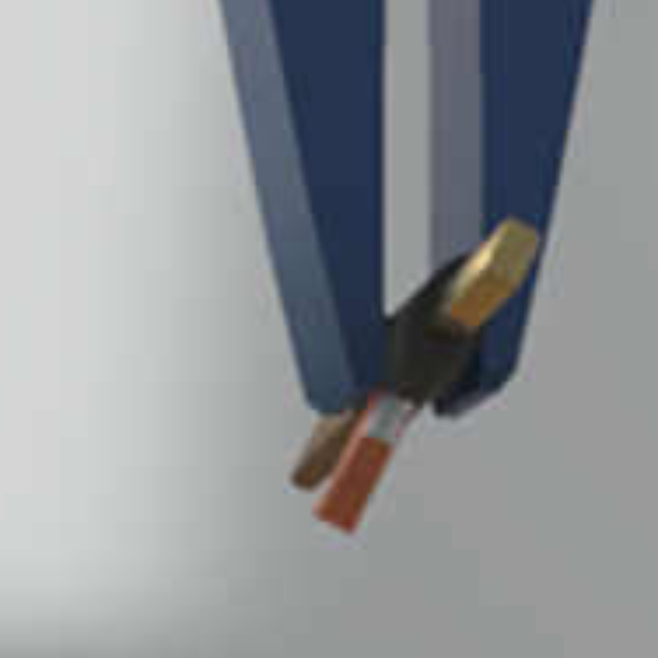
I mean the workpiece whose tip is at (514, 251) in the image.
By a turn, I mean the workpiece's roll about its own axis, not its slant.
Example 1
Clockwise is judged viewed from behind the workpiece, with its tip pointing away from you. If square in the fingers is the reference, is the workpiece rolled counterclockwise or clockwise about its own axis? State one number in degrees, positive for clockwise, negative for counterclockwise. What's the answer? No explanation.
-27
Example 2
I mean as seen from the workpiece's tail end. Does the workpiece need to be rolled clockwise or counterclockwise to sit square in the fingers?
Clockwise
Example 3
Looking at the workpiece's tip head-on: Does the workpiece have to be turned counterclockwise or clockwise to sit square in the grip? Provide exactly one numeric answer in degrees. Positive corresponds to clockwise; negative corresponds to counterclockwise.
-27
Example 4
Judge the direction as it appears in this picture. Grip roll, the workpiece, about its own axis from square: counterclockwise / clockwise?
Clockwise
